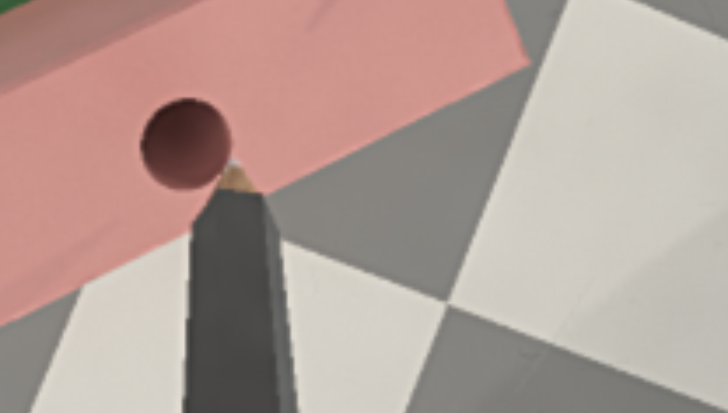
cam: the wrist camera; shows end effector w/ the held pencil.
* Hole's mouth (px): (186, 144)
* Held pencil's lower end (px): (233, 162)
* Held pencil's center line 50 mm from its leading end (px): (238, 324)
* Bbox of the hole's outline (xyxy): [140, 98, 232, 191]
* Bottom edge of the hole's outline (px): (186, 191)
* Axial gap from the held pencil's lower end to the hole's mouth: 10 mm
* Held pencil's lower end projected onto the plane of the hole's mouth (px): (219, 141)

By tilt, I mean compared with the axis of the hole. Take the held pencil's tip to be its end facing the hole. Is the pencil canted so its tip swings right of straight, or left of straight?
Right

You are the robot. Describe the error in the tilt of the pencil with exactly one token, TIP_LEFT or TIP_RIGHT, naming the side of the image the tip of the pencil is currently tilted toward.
TIP_RIGHT

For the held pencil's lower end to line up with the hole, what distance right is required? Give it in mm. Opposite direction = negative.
-4

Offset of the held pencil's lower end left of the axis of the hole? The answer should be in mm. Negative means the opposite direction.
-4

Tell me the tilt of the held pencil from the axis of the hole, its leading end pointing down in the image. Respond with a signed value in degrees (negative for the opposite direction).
-2

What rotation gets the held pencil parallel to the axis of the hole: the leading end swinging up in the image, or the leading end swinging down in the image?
Down
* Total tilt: 10 degrees
